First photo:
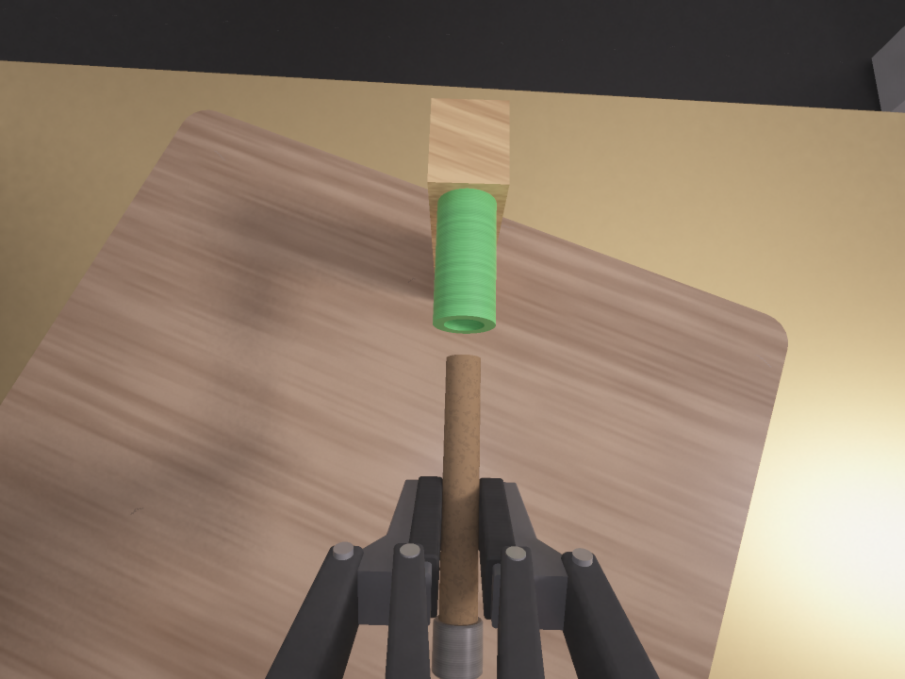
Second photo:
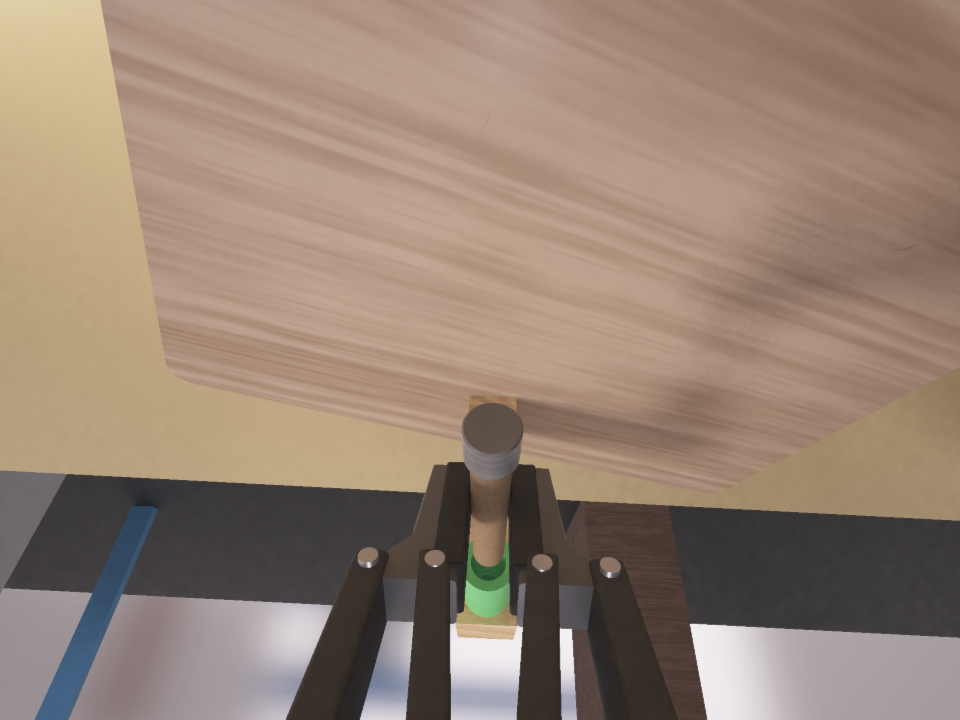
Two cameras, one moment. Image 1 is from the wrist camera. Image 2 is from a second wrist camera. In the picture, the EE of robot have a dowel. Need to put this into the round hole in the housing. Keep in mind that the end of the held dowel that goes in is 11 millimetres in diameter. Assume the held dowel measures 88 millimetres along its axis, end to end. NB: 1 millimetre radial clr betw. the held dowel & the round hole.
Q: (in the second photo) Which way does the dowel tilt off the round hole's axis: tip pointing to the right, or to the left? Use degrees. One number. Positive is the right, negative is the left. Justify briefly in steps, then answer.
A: Tip at (488, 550)
50 mm back along its center line: (490, 494)
If it were straight, that would be at (490, 494)
The difference has a component of 0.6 px to the left
At about 3.56 px/mm, that's 0.6 / 3.56 = 0.2 mm
Its back end leans asin(0.2 / 50) = 0° that way
Answer: 0

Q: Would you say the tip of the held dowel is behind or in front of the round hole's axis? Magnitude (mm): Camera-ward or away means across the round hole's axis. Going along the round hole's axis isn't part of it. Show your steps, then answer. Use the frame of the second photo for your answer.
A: The second photo: tip at (488, 550), round hole at (488, 562)
The first photo: tip at (463, 358), round hole at (464, 325)
Let g be the gap along the axis, d the offset away from the second photo's camera, and s the offset to the right in the second photo
s ≈ -0.1 mm
In the second photo it looks 3.9 mm out along the axis: 0.28 g + 0.96 d = 3.9
In the first photo it looks 10.6 mm out along the axis: 0.96 g + 0.29 d - 0.01 s = 10.6
Solving: g = 10.8 mm, d = 0.9 mm
Answer: 0.9 mm behind
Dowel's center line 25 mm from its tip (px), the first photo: (461, 438)
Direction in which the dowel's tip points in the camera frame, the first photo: [0.03, -0.97, 0.26]
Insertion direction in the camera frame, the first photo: [0.03, -0.97, 0.26]
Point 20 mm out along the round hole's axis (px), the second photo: (489, 544)
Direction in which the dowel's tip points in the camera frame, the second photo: [0.00, 0.60, 0.80]
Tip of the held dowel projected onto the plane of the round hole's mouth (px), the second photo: (488, 559)
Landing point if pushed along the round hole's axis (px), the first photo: (464, 325)
